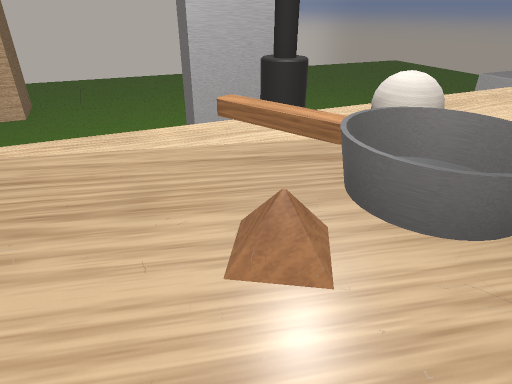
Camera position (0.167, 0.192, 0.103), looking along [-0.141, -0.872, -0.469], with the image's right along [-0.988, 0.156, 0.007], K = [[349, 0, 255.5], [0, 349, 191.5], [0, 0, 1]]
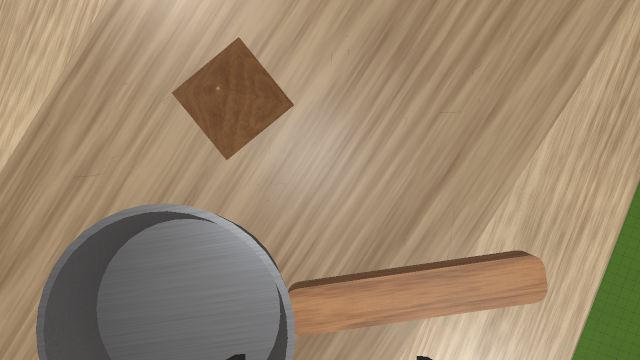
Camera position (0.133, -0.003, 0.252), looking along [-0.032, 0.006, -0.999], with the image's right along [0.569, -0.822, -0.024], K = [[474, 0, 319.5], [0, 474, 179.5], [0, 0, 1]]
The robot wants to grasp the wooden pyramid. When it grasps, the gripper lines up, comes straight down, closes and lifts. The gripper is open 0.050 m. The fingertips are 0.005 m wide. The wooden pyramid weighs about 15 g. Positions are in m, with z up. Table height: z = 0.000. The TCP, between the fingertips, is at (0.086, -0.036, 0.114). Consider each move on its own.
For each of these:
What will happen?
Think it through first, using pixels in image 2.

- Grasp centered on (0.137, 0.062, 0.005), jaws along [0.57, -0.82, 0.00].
Open fingertips: (185, 92) and (281, 92)
Their height above the table: 0.005 m
Way in: a finger hits the wooden pyramid at (182, 91).
Answer: A finger hits the wooden pyramid on the way in.

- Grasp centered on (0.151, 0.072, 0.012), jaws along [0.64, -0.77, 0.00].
Open fingertips: (179, 59) and (277, 50)
Their height above the table: 0.012 m
Way in: clear.
The fingers overlap it by 0.002 m from their tips.
They meet a corner or a slope.
That's too steep for friction to hold.
Answer: It slips out of the fingers as they lift.
